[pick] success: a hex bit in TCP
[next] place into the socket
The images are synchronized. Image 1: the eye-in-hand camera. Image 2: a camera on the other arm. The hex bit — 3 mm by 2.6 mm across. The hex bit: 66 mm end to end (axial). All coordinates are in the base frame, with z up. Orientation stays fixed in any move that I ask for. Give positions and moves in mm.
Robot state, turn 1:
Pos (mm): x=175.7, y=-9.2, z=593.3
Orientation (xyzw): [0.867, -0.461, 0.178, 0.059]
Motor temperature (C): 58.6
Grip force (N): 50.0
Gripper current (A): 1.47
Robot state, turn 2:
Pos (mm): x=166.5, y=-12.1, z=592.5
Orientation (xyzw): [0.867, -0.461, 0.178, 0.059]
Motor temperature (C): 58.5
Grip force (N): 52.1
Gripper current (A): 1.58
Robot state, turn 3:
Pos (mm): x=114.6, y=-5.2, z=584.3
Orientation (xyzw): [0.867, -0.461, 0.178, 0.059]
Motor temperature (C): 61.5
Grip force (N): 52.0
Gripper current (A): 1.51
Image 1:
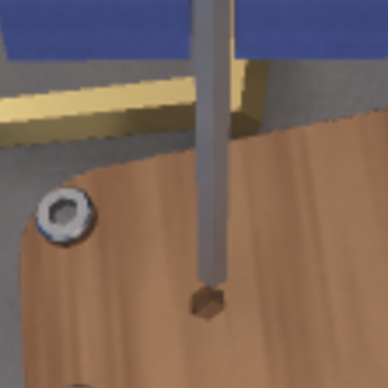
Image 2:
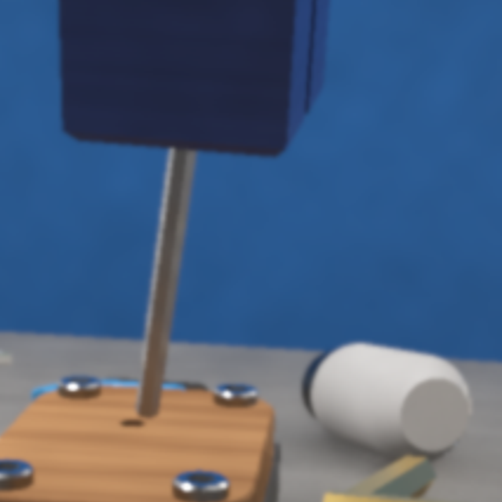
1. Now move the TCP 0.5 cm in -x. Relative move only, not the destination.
x=-5.0, y=0.0, z=0.0

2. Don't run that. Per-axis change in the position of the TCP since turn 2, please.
x=-51.9, y=6.9, z=-8.2
